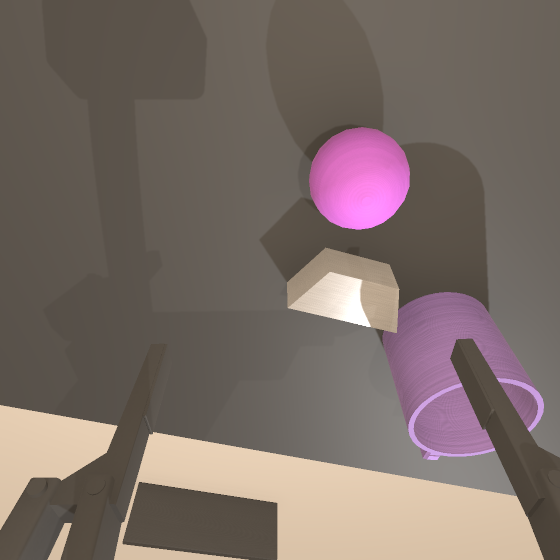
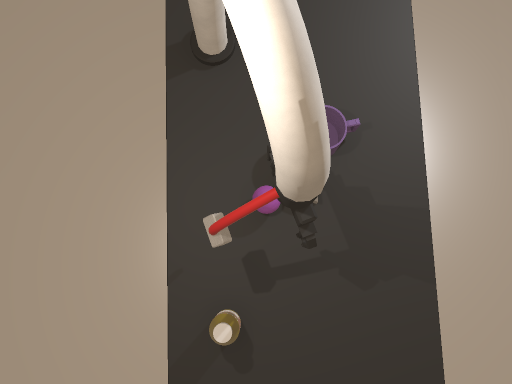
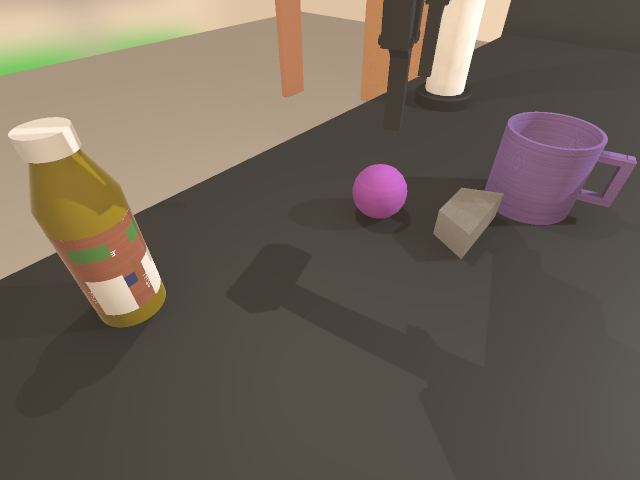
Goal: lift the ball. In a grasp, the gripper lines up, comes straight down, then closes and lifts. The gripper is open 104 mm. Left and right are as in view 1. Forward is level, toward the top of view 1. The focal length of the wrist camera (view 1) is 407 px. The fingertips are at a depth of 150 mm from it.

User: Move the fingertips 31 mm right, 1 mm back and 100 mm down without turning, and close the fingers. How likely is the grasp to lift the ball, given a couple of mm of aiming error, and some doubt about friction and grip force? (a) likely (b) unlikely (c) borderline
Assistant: b

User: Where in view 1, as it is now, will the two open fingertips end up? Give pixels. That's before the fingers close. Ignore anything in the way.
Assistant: (262, 224) and (445, 221)
